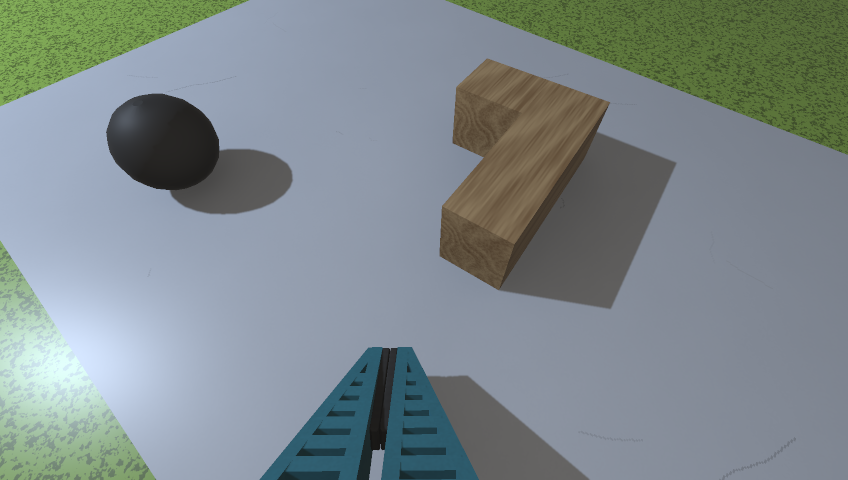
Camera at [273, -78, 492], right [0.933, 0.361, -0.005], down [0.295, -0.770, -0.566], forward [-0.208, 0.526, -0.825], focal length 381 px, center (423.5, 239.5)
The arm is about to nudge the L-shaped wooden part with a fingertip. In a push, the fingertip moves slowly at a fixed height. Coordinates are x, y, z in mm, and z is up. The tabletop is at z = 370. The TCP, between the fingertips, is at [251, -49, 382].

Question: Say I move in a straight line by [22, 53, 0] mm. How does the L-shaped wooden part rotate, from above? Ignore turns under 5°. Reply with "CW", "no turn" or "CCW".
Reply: CCW
